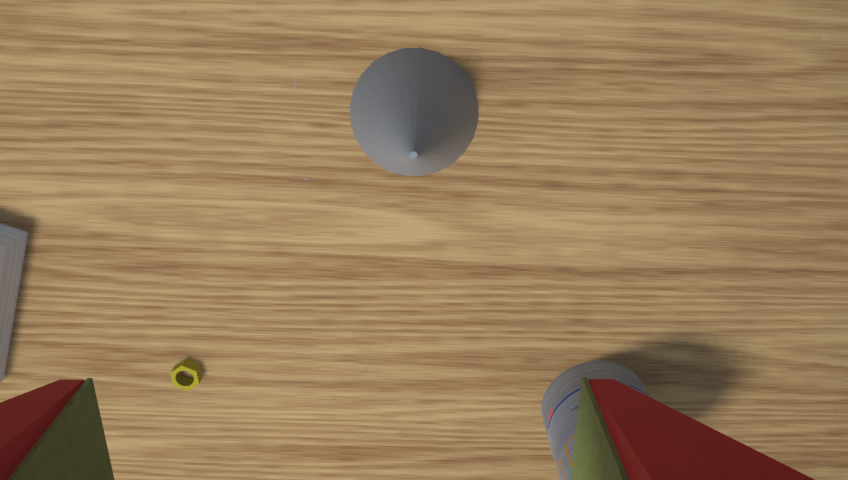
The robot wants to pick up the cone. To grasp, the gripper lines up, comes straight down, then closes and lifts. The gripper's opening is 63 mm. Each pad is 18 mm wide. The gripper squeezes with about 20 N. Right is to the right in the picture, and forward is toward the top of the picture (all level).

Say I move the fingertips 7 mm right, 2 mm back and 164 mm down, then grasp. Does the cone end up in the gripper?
Yes.

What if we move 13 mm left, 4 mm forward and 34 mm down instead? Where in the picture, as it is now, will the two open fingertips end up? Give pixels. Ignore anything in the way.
[109, 294] and [464, 294]

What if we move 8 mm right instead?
[161, 432] and [631, 431]
